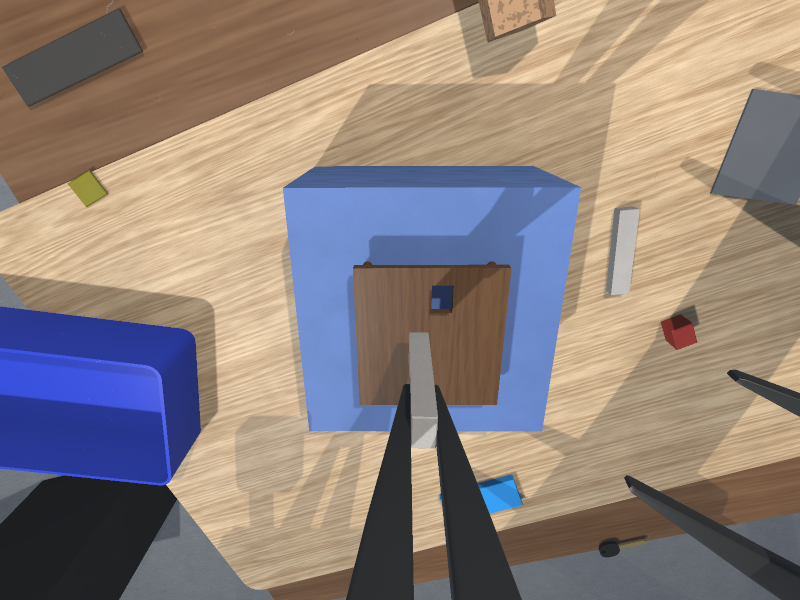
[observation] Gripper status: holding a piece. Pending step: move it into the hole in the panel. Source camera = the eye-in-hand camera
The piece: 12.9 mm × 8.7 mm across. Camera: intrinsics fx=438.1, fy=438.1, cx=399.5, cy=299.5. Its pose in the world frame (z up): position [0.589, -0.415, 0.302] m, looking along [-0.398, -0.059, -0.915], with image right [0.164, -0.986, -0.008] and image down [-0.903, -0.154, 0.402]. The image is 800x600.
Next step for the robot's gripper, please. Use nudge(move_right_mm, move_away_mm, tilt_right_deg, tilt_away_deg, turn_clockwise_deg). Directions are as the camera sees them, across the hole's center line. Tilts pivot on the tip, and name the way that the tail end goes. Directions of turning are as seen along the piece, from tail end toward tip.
nudge(14.0, -11.8, 0, 1, -1)
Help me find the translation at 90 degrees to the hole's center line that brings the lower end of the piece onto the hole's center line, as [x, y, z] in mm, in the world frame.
[15.5, -9.8, 0.0]
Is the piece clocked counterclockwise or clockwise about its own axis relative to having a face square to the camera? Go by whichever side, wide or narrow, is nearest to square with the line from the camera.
clockwise
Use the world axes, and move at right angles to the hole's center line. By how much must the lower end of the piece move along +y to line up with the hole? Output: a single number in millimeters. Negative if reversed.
-9.8
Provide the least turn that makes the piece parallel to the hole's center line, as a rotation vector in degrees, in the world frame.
[0, -1, 0]
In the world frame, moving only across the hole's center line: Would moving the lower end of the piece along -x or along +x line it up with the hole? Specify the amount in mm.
+x, 15.5 mm
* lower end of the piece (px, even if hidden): (418, 344)
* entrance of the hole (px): (442, 299)
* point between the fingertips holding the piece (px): (420, 390)
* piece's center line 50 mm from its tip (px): (422, 411)
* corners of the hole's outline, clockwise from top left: (432, 285), (453, 285), (452, 313), (431, 313)
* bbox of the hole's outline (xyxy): [431, 285, 453, 313]
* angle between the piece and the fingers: 0°
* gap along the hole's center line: 20.7 mm
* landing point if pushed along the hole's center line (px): (417, 324)
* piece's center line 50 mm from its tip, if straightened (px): (422, 414)
